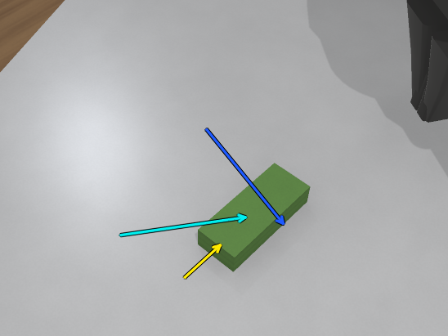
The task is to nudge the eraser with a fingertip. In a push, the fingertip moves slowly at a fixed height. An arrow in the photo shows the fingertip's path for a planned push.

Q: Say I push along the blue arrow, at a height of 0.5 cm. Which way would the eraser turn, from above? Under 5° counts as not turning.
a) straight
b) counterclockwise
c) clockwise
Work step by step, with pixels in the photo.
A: The push goes from (206, 129) to (283, 223).
In the photo, it goes mostly down.
The center of mass is at (254, 215).
The push's line passes right of the center of mass.
Pushing down, right of the center of mass, turns it clockwise.
Answer: c
